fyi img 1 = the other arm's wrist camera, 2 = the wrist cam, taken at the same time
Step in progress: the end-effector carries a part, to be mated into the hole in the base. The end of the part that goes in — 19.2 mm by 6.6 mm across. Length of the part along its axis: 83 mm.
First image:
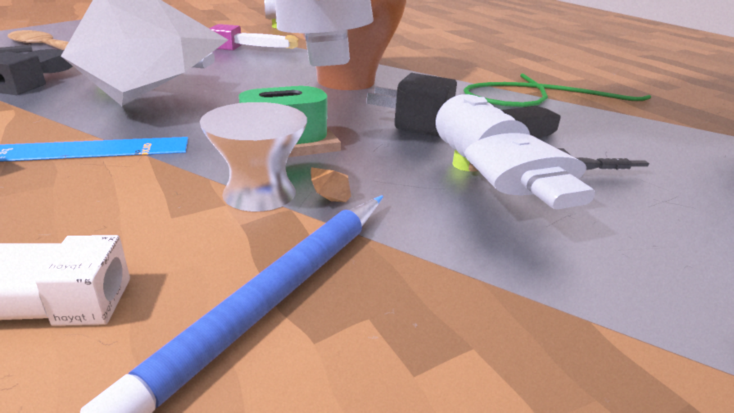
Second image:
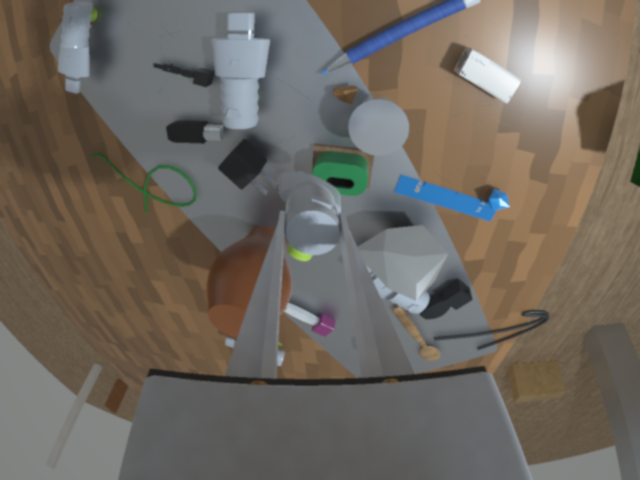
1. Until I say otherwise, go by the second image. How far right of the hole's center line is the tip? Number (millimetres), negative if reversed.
-22.8
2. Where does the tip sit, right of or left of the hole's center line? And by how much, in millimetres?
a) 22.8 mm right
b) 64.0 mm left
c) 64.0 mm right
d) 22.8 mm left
d
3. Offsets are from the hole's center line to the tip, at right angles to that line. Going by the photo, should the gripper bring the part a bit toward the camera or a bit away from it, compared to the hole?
A bit away from the camera, 7.1 mm.
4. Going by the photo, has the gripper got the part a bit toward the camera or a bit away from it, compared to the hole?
A bit toward the camera, 7.1 mm.
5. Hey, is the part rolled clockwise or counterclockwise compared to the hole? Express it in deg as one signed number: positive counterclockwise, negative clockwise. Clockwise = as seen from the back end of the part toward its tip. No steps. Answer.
-18
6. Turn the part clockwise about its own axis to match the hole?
No
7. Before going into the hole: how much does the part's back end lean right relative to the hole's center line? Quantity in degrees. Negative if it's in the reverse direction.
+9
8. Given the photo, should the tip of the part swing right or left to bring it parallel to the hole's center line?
Right
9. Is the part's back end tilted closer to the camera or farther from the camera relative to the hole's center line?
Closer
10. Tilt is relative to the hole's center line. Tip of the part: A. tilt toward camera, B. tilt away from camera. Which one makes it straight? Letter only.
A
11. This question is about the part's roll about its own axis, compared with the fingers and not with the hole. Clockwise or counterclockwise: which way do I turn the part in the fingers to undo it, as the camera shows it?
counterclockwise
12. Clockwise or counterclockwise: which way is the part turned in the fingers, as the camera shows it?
clockwise
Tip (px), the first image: (329, 62)
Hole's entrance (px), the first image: (280, 93)
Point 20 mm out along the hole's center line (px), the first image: (279, 52)
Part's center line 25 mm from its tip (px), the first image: (323, 9)
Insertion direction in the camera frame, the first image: [-0.05, 0.86, 0.51]
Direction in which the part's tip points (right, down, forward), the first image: [0.05, 0.71, 0.71]
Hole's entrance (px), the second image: (340, 183)
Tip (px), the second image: (309, 178)
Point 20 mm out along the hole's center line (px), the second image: (337, 196)
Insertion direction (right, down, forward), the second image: [0.14, -0.62, 0.77]
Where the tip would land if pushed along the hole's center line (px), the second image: (313, 167)
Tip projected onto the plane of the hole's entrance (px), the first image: (329, 97)
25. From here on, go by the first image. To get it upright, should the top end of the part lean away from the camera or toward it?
away
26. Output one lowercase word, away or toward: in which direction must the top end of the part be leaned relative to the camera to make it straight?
away
